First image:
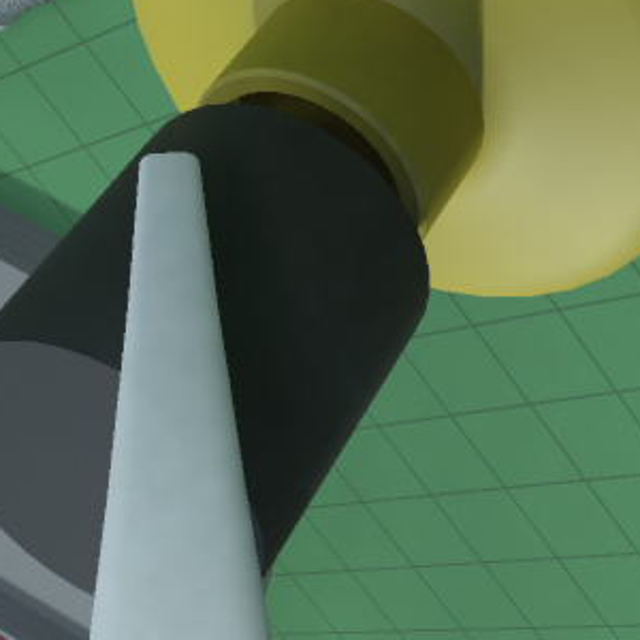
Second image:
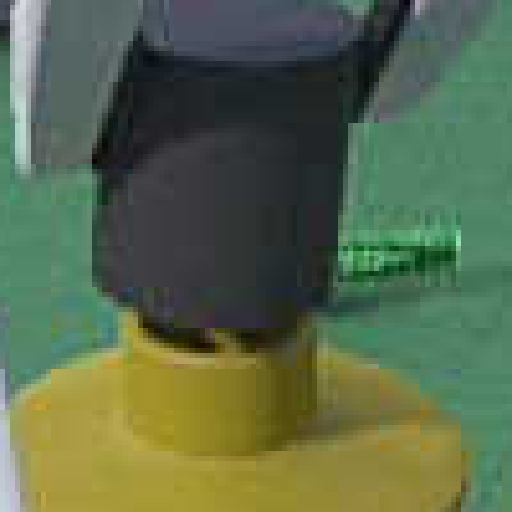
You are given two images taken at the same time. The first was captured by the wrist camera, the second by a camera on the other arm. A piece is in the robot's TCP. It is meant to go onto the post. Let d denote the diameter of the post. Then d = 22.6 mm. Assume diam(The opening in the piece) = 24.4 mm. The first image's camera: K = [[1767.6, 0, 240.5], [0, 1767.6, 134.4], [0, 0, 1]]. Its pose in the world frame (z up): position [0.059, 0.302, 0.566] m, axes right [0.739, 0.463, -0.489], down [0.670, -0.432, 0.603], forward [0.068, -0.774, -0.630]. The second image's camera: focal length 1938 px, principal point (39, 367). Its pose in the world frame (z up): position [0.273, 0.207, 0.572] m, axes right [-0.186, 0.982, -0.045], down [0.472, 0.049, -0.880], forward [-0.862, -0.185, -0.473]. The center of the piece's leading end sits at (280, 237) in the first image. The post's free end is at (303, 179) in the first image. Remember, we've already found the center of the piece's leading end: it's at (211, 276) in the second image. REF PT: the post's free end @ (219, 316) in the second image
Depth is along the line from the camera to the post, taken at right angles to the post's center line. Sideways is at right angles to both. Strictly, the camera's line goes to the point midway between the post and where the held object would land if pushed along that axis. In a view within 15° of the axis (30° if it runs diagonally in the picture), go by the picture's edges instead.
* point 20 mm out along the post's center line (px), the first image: (184, 337)
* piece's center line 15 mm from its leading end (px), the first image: (194, 353)
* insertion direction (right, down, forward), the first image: [0.49, -0.60, 0.63]
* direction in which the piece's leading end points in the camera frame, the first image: [0.46, -0.56, 0.69]
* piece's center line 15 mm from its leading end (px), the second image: (221, 151)
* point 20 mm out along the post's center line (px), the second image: (219, 152)
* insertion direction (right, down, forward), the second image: [0.05, 0.88, 0.47]
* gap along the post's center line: 5.7 mm
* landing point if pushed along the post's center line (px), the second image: (211, 321)
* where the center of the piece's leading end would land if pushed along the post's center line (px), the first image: (312, 194)
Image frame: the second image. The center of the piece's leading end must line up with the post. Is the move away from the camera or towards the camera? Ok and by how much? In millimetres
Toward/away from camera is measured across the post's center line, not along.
1.4 mm away
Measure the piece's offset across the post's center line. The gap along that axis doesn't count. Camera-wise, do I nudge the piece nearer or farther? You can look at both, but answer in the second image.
farther
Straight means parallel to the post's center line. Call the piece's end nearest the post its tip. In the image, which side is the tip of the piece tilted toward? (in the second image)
Left
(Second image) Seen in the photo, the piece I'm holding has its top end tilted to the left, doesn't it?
No
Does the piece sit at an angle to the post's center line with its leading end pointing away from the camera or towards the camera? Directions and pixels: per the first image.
away
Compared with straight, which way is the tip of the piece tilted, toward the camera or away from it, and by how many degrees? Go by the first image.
Away from the camera, 4°
